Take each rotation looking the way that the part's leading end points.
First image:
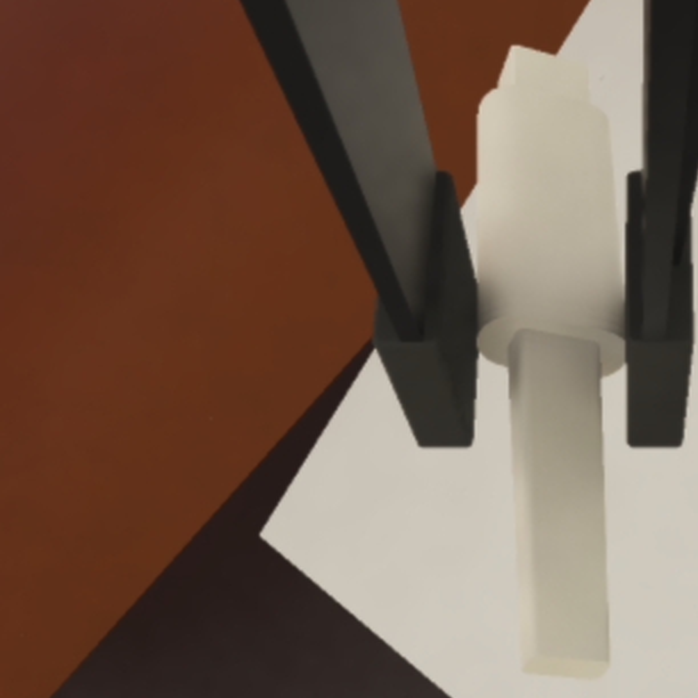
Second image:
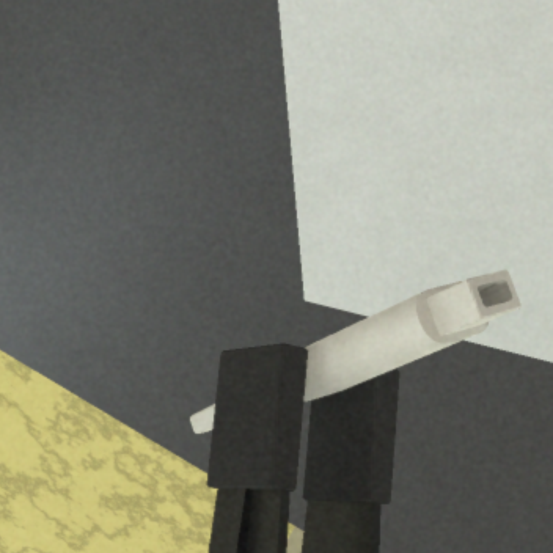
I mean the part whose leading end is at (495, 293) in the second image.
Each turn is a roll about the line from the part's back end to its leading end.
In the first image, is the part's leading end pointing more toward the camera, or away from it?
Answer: Away
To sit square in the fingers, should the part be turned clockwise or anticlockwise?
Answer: Anticlockwise
